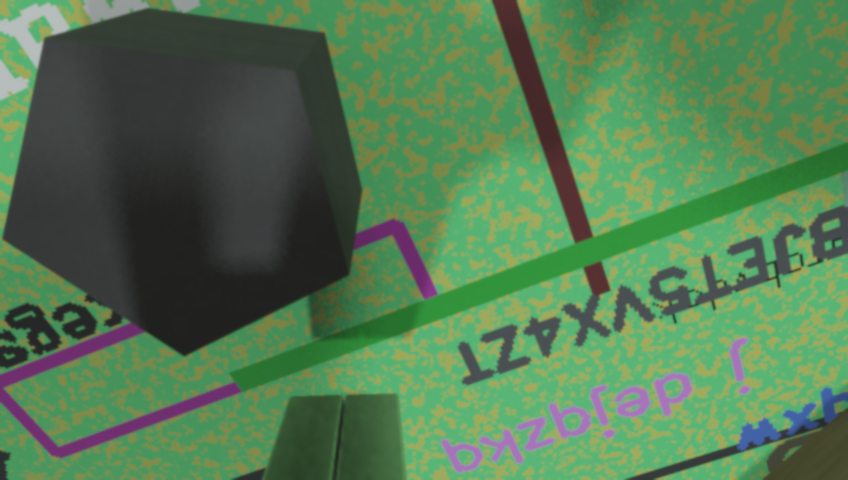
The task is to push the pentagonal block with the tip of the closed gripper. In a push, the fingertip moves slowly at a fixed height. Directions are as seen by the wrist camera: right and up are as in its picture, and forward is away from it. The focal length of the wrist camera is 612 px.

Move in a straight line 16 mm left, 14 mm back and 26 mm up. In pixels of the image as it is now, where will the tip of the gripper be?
(211, 250)

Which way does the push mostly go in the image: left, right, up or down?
up

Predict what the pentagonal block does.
It slides, and turns clockwise by about 25° (seen from above).

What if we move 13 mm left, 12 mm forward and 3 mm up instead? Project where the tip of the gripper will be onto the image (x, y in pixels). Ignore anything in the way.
(279, 383)
